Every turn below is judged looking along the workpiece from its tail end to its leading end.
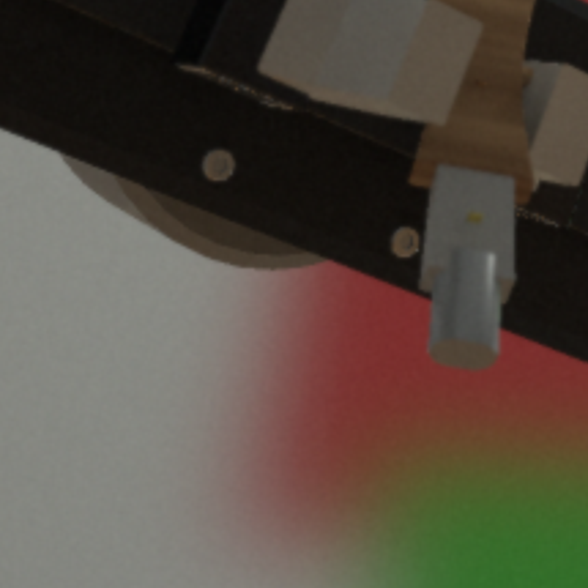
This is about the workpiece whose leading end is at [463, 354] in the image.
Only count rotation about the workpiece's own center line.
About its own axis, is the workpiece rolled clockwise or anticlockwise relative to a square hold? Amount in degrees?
21° clockwise
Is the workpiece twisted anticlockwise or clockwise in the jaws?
Clockwise
